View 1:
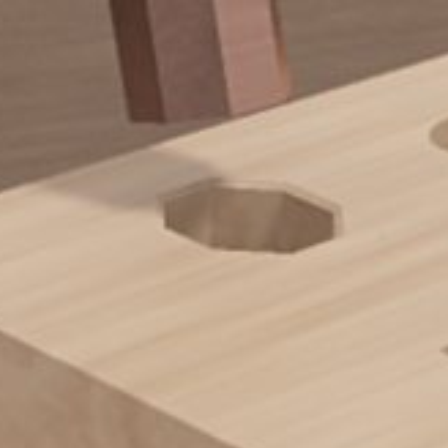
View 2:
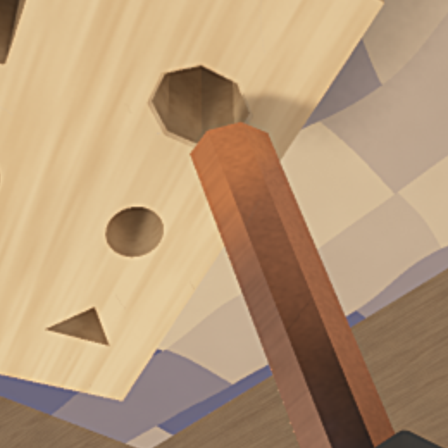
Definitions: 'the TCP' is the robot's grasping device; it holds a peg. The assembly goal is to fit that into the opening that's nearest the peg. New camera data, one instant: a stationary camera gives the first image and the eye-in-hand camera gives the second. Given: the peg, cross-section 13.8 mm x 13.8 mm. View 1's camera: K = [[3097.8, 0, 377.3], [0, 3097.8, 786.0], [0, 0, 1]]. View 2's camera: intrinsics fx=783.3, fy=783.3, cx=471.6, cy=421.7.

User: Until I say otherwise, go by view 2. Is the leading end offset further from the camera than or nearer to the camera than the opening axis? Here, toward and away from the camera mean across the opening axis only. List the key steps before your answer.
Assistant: View 2: leading end at (232, 154), opening at (201, 109)
View 1: leading end at (210, 106), opening at (250, 214)
Let g be the gap along the axis, d the offset away from view 2's camera, and s the offset to the right in view 2
s ≈ 5.2 mm
In view 2 it looks 6.7 mm out along the axis: 0.59 g + 0.81 d - 0.02 s = 6.7
In view 1 it looks 9.1 mm out along the axis: 0.92 g + 0.36 d + 0.12 s = 9.1
Solving: g = 8.3 mm, d = 2.4 mm
Answer: further
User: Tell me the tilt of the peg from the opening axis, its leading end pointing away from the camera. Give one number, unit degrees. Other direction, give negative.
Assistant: -7
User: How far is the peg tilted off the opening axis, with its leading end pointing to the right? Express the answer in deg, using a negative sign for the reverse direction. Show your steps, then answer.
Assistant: Leading end at (232, 154)
50 mm back along its center line: (329, 396)
If it were straight, that would be at (238, 385)
The difference has a component of 93.3 px to the right
At about 6.85 px/mm, that's 93.3 / 6.85 = 13.6 mm
Its tail end leans asin(13.6 / 50) = 16° that way, so its leading end points to the left
Answer: -16
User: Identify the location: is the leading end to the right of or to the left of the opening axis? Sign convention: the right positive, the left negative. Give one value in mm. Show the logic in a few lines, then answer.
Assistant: Leading end at (232, 154), opening at (201, 109)
Gap along the axis ≈ 8.2 mm
Pushed straight in, it lands at (231, 124)
Its miss has a component of 30.4 px to the right
Scale that way ≈ 5.9 px/mm
Offset = 30.4 / 5.9 = 5.2 mm
Answer: 5.2
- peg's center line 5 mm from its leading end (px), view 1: (201, 49)
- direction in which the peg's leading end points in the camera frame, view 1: [0.14, 0.92, 0.36]
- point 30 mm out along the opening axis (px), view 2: (200, 230)
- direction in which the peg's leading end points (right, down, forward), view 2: [-0.40, -0.86, 0.32]
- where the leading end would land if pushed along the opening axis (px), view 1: (205, 194)
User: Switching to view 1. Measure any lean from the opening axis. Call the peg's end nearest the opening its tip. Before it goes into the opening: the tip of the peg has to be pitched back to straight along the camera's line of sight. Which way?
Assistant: Away from the lens
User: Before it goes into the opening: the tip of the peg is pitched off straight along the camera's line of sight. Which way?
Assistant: Toward the lens
